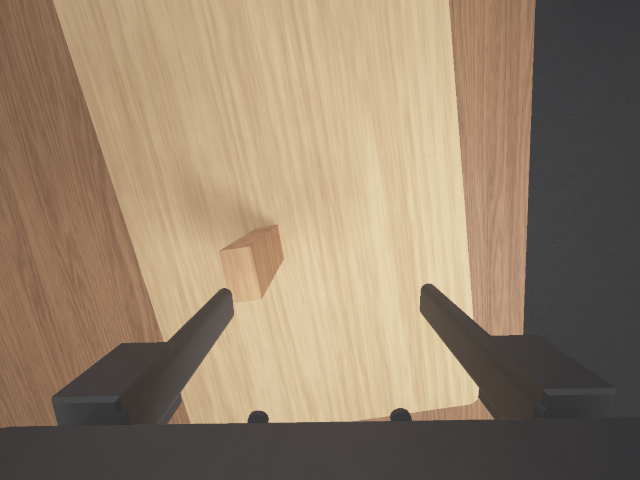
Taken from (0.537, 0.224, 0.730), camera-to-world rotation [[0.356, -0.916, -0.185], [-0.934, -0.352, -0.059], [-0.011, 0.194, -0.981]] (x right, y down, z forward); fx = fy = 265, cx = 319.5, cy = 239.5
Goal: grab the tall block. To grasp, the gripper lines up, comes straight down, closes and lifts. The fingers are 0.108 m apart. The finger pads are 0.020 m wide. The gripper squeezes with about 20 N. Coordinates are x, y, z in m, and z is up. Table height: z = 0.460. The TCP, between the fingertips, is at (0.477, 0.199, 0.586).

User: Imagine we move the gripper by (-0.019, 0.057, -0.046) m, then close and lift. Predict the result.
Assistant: It's held firmly, and lifts cleanly.

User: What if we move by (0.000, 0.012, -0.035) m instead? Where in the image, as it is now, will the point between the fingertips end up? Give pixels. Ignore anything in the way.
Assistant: (310, 274)

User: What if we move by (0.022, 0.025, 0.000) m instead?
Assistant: (298, 250)

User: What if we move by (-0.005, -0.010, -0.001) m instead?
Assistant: (338, 313)

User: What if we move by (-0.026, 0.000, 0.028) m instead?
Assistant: (307, 370)
